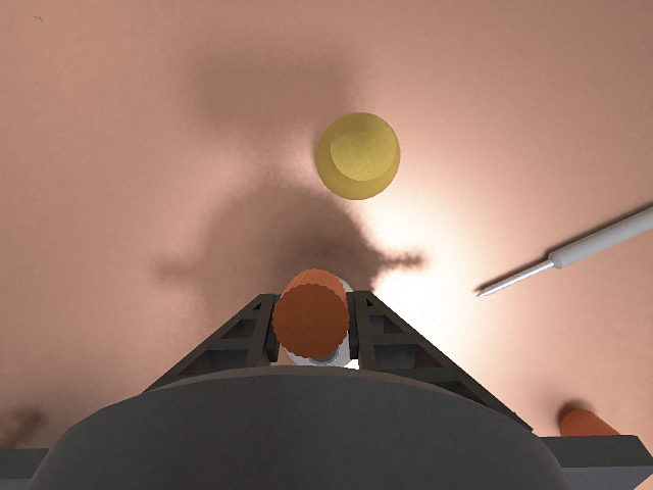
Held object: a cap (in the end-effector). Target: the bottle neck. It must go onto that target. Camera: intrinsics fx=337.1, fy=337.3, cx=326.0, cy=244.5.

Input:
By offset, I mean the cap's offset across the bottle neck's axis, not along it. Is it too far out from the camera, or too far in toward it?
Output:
Too far in toward the camera, 16 mm.
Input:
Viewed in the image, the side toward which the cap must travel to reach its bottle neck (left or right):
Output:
Right
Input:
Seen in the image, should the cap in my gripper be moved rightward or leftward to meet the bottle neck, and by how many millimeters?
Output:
Rightward, 3 mm
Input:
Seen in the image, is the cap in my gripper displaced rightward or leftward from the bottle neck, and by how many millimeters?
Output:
Leftward, 3 mm
